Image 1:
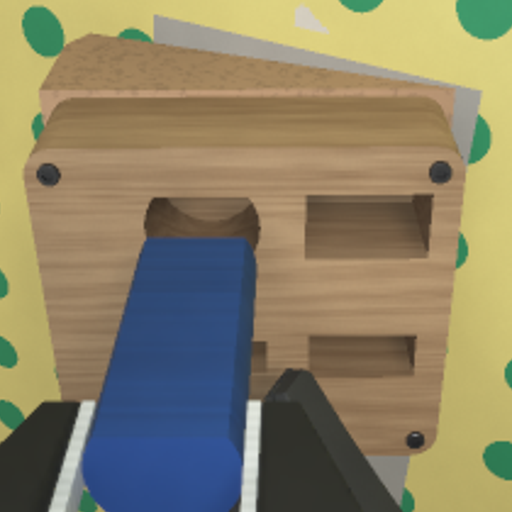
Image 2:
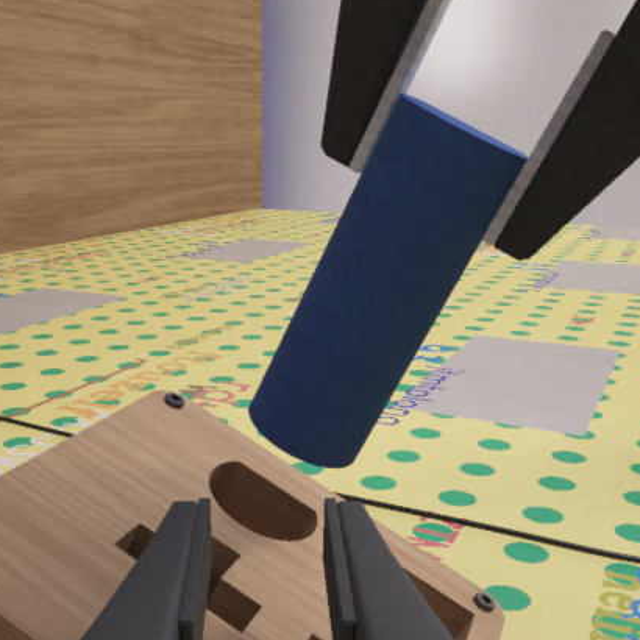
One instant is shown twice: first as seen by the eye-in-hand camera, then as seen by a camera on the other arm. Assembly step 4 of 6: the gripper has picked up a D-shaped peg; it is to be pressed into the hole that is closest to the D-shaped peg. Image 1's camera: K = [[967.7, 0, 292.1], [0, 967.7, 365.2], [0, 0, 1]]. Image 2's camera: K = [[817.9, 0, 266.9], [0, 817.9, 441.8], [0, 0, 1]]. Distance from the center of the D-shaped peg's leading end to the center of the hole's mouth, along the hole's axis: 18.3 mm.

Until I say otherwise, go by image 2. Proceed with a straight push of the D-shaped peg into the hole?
Yes. It's lined up and straight, so slide it straight in.
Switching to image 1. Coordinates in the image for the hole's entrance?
(202, 228)
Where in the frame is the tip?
(197, 268)
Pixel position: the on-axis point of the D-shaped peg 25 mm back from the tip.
(186, 335)
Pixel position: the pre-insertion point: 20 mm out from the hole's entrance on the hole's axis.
(196, 275)
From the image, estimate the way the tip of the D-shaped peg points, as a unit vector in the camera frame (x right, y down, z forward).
[0.00, -0.56, 0.83]
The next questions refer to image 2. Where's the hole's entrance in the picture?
(264, 499)
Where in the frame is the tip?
(303, 431)
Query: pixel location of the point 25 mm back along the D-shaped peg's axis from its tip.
(359, 324)
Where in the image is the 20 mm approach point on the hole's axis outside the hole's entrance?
(304, 424)
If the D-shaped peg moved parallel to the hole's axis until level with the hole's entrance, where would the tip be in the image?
(265, 499)
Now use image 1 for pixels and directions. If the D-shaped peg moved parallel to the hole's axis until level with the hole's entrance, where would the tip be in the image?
(203, 226)
